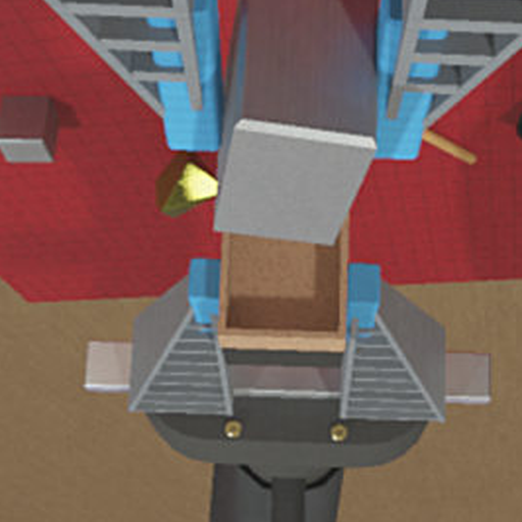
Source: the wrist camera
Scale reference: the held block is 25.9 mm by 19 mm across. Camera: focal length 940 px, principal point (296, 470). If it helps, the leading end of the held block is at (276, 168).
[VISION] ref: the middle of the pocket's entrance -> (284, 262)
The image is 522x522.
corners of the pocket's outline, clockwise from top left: (231, 195), (342, 198), (338, 332), (225, 328)
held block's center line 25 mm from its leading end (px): (305, 66)
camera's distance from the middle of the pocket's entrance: 22.8 cm
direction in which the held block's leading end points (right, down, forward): [-0.18, 0.25, 0.95]
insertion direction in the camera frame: [0.00, 0.18, 0.98]
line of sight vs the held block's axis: 34°
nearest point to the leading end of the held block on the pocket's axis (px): (277, 93)
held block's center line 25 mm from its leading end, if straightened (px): (271, 76)
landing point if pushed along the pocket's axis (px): (283, 316)

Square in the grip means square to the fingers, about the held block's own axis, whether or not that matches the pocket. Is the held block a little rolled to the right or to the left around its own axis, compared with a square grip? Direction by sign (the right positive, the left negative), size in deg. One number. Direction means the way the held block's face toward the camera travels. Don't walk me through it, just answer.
0

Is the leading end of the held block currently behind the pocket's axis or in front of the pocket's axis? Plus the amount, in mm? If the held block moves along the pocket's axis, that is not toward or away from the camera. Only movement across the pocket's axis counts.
in front, 13.4 mm

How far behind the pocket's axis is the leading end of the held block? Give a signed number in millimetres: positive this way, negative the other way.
-13.4

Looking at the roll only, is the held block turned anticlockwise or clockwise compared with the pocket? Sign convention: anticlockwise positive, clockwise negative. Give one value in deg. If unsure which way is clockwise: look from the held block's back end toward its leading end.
0

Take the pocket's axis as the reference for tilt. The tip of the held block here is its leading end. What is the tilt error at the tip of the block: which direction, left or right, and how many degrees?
Left, 11°

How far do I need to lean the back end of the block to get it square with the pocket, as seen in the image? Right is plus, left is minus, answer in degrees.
-11°

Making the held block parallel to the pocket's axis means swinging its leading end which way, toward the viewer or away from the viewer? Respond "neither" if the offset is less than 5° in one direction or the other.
neither
